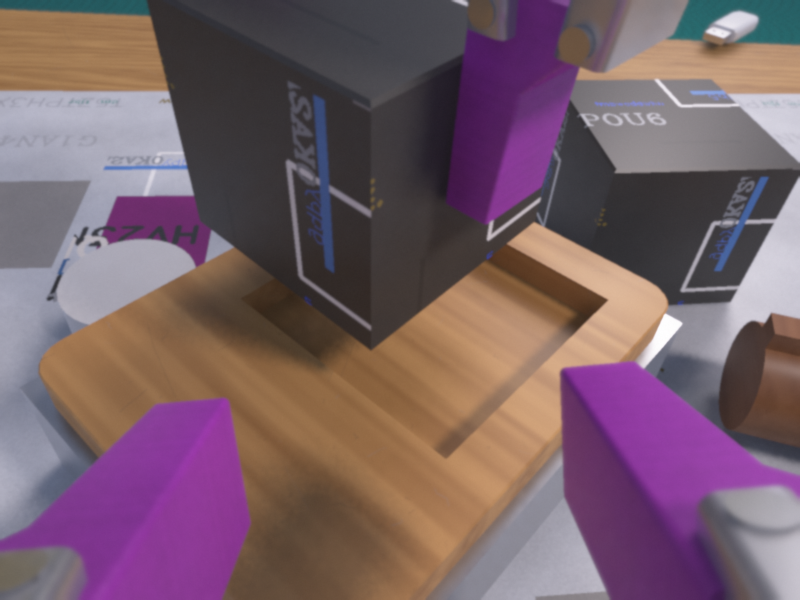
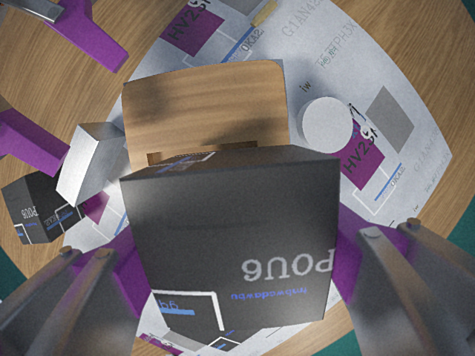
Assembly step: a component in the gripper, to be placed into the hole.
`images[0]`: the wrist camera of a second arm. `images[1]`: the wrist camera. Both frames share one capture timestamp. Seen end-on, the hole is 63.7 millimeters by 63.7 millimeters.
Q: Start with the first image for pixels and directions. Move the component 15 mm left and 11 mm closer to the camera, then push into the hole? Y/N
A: No. That move goes the wrong way. Tilt the component's back end 3° farther from the camera, pivoting on its leading end. Shift the component 15 mm right and 11 mm closer to the camera. Then guide it straight in.
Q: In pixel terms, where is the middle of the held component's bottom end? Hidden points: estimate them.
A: (369, 223)
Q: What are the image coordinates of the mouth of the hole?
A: (428, 299)
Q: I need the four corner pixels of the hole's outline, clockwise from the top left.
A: (240, 298), (416, 194), (608, 299), (446, 459)
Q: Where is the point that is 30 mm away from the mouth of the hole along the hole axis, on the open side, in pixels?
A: (439, 196)
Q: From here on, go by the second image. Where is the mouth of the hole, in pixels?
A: (207, 201)
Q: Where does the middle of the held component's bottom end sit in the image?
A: (239, 205)
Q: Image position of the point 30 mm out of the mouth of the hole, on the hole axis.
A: (198, 225)
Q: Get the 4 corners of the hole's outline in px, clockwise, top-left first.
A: (146, 153), (258, 140), (265, 243), (168, 249)
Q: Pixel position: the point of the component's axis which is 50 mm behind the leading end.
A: (236, 262)
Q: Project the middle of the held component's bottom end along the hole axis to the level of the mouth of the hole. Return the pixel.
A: (239, 195)
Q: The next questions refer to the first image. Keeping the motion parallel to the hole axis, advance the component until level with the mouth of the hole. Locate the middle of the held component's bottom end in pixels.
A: (368, 266)
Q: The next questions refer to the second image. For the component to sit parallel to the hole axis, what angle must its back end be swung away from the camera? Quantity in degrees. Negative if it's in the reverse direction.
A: 2
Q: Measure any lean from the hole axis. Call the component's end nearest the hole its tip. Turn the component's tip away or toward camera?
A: toward
